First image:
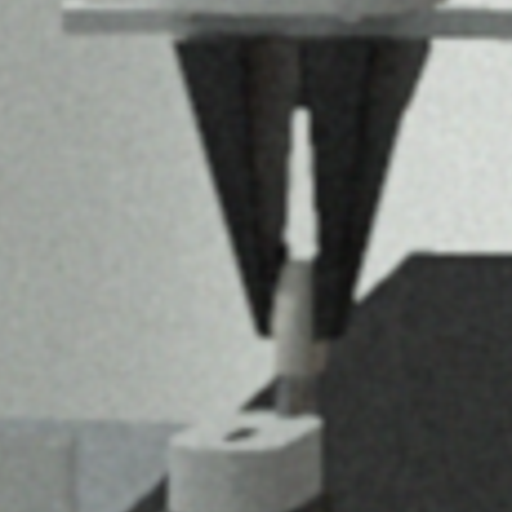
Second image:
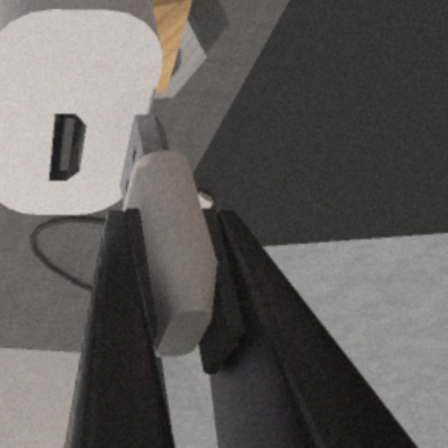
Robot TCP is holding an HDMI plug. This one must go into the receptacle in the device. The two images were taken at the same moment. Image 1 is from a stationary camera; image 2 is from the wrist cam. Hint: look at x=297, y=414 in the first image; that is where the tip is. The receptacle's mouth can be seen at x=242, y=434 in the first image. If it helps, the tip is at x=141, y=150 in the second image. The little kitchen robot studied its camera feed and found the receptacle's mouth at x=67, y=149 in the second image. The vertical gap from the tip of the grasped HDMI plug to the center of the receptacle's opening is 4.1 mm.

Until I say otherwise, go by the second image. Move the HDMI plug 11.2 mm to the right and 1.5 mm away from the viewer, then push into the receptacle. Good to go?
No. That move goes the wrong way. Tilt the HDMI plug's rear end 2° to the left, pivoting on its tip. Move the HDMI plug 11.2 mm to the left and 1.5 mm away from the viewer. Then slide it straight in.
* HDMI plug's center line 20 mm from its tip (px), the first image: x=301, y=318
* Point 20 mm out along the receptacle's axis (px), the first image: x=241, y=338
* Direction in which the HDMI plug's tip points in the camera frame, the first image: [-0.04, 0.99, 0.13]
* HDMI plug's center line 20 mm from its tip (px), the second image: x=165, y=256
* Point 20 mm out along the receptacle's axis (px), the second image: x=74, y=250
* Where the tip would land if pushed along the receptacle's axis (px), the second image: x=138, y=131
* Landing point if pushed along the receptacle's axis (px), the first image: x=297, y=433

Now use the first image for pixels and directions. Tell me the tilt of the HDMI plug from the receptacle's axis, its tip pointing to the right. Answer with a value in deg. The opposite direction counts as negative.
-2

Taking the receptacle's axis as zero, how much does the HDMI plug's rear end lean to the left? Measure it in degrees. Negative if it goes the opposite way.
-2
